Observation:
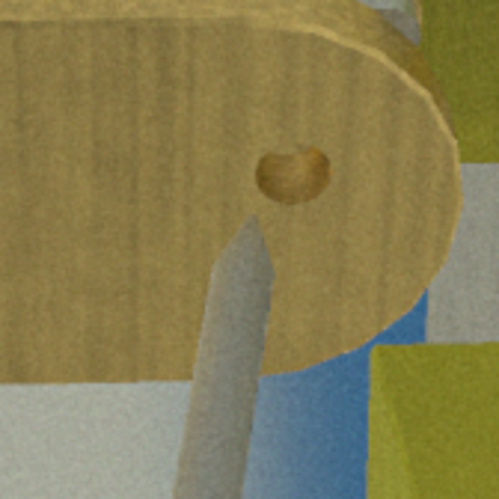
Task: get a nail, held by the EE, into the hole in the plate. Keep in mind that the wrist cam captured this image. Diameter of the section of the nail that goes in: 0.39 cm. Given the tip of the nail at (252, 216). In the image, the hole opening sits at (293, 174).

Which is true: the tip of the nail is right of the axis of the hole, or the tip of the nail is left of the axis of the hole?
Left
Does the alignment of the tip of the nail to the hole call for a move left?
No
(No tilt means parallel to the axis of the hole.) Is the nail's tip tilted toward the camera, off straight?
No.
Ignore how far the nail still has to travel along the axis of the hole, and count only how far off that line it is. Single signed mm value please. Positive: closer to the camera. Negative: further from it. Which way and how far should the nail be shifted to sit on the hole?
-4
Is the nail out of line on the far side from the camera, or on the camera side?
On the camera side, 4 mm.
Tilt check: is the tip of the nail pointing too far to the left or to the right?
right
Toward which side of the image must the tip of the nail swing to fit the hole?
Left
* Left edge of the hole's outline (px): (255, 178)
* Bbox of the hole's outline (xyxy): [255, 143, 331, 204]
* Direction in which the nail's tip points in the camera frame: [0.14, -0.59, 0.80]
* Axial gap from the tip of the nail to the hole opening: 10 mm
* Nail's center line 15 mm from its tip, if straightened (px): (270, 374)
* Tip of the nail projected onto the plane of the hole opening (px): (242, 126)
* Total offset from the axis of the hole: 5 mm
